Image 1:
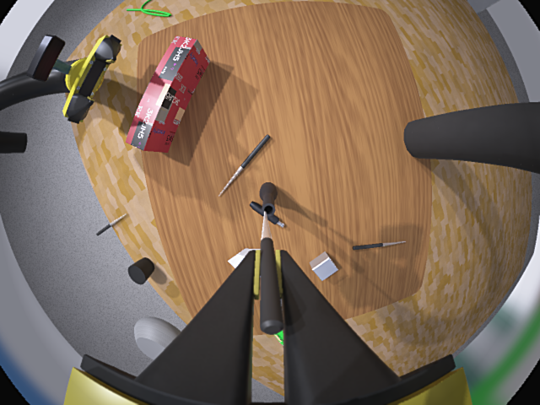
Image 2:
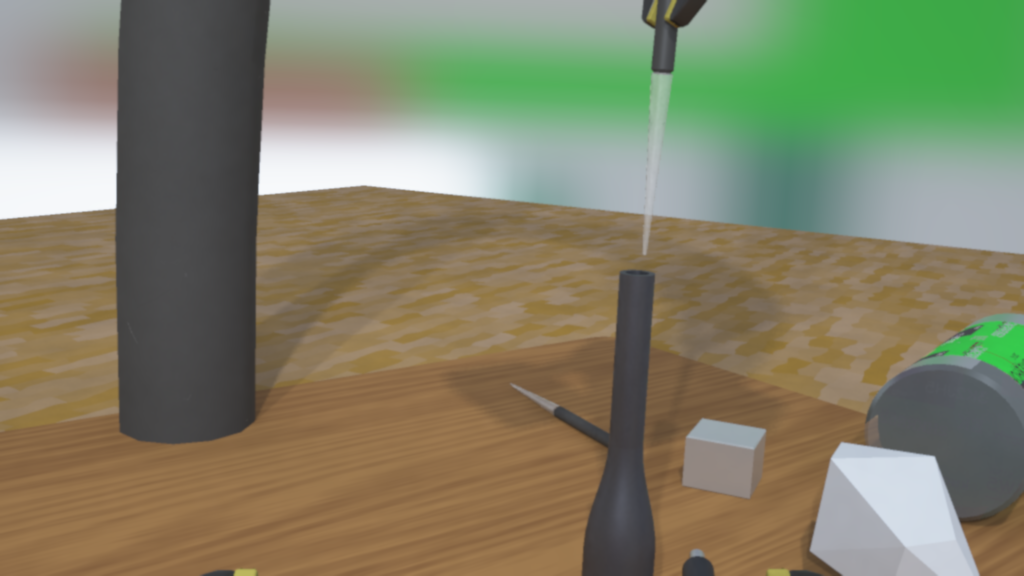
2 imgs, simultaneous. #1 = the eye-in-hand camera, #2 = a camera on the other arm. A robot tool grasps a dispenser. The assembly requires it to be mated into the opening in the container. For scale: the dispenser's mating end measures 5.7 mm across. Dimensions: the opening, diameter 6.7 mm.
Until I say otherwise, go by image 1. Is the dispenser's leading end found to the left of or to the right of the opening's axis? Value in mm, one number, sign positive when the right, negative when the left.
-2.5
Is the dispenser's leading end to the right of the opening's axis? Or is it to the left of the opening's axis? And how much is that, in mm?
2.5 mm left
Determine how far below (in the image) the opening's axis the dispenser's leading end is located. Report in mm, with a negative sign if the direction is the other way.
0.1
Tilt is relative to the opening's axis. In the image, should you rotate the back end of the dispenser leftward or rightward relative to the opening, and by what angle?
Leftward, 2°
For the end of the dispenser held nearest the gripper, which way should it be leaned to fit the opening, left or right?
left
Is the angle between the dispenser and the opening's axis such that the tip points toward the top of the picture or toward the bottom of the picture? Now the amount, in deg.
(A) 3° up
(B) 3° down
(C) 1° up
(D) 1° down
A
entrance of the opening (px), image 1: [268, 209]
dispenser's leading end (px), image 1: [265, 211]
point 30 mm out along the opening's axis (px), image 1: [268, 221]
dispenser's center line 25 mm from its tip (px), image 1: [265, 224]
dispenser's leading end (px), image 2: [644, 254]
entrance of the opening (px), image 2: [637, 272]
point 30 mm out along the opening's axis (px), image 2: [644, 165]
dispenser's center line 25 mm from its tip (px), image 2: [653, 163]
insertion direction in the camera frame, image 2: [-0.04, 0.98, 0.20]
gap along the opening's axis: 5.6 mm
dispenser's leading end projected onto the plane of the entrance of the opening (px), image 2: [643, 274]
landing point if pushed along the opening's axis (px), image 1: [265, 210]
